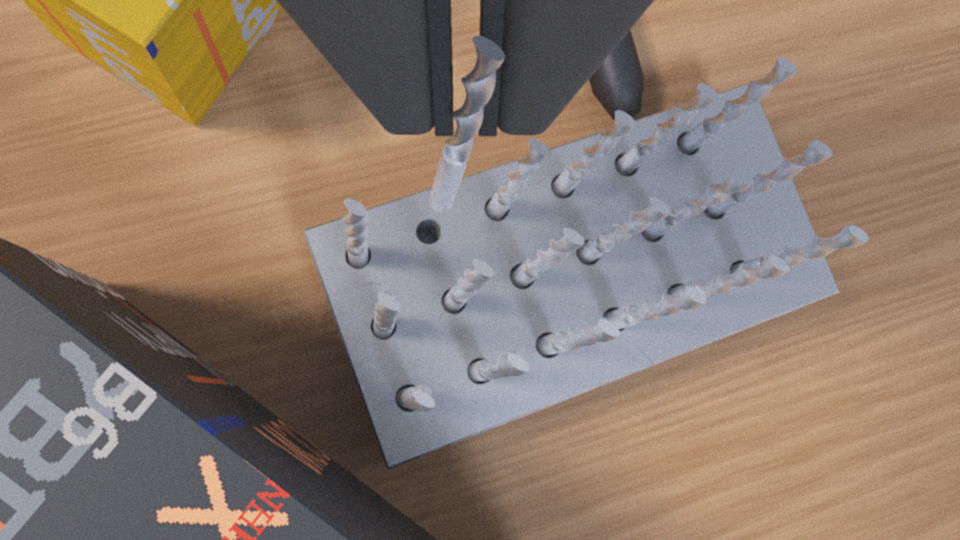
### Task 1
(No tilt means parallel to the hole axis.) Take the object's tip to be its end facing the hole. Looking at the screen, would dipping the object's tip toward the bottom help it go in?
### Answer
No
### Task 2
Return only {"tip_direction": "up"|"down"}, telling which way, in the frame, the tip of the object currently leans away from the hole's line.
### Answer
{"tip_direction": "down"}
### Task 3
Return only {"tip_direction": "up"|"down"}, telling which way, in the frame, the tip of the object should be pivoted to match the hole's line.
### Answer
{"tip_direction": "up"}
